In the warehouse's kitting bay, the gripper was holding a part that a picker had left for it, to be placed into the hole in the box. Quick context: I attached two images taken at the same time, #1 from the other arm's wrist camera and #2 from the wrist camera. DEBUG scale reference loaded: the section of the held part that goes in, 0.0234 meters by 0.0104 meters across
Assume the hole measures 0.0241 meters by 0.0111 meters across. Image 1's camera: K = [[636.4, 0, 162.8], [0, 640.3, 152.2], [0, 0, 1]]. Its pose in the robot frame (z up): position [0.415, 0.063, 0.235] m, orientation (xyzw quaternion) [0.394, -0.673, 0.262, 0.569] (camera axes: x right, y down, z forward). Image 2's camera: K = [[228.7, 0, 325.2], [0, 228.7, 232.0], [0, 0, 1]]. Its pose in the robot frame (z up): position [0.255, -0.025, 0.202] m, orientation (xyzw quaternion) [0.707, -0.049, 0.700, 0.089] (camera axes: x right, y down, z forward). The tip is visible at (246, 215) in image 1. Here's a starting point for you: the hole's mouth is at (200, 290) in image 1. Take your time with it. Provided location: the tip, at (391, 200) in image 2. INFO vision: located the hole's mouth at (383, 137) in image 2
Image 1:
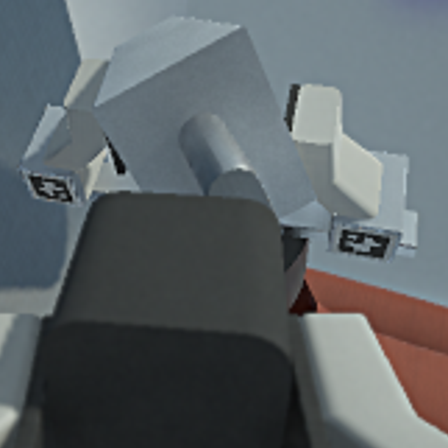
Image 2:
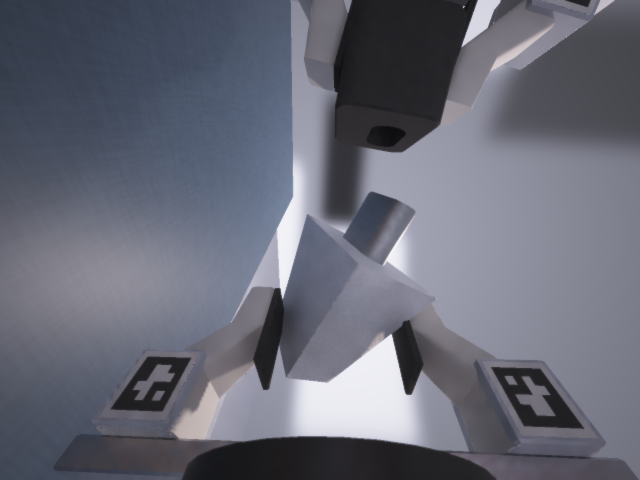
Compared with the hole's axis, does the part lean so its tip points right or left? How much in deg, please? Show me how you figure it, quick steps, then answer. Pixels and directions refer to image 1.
Tip at (246, 215)
50 mm back along its center line: (180, 99)
If it were straight, that would be at (245, 95)
The difference has a component of 64.2 px left
At about 3.96 px/mm, that's 64.2 / 3.96 = 16.2 mm
Its tail end leans asin(16.2 / 50) = 19° that way, so its tip points right
So: 19 deg right
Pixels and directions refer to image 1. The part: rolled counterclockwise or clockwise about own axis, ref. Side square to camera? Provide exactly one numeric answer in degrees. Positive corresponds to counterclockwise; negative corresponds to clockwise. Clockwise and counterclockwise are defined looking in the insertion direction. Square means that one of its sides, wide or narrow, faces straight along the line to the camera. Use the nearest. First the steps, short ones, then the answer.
Across its tip, its midline runs from (223, 227) to (269, 202)
Square to the camera, that would run from (223, 228) to (269, 201)
So it's rolled about 2° counterclockwise
So: 2
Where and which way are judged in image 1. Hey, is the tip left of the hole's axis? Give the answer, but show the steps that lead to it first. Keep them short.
Tip at (246, 215), hole at (200, 290)
Gap along the axis ≈ 20.8 mm
Pushed straight in, it lands at (247, 294)
Its miss has a component of 47.4 px right
Scale that way ≈ 6.31 px/mm
Offset = 47.4 / 6.31 = 7.5 mm
So: No
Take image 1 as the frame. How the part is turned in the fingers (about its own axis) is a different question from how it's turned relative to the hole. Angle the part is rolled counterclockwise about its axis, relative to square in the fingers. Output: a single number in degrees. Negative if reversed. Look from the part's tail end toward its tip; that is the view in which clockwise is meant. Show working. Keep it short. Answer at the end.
Across its tip, its midline runs from (223, 227) to (269, 202)
Square in the fingers, that would run from (221, 218) to (271, 211)
So it's rolled about 26° clockwise
So: -26
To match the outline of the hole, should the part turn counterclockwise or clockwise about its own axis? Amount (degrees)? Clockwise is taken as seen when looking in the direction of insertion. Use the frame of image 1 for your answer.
26 deg counterclockwise
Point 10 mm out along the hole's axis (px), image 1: (203, 250)
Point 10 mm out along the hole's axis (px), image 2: (377, 166)
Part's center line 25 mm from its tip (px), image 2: (356, 259)
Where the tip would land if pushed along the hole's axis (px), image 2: (405, 141)
